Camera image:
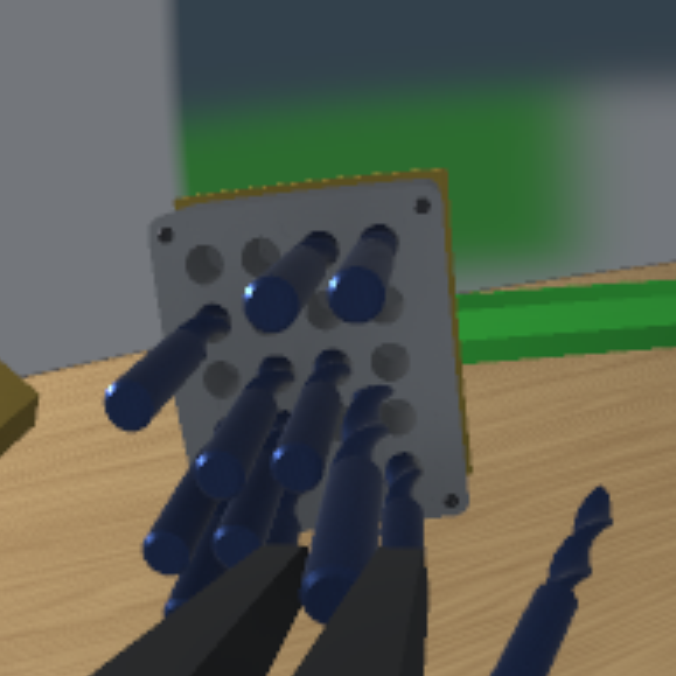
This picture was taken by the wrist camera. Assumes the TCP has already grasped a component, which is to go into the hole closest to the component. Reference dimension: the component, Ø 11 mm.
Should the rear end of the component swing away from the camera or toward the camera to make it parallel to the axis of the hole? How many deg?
0°

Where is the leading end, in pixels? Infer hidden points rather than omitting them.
[372, 394]

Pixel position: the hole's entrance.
[390, 362]

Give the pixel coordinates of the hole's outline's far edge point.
[387, 381]

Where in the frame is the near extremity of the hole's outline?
[393, 342]

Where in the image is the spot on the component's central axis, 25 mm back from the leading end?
[365, 429]

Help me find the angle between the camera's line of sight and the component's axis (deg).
19°

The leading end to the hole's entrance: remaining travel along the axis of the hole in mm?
Unclear from this far: roughly 8 to 31 mm. A closer look would settle it.

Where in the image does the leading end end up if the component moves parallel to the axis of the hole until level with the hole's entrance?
[377, 367]
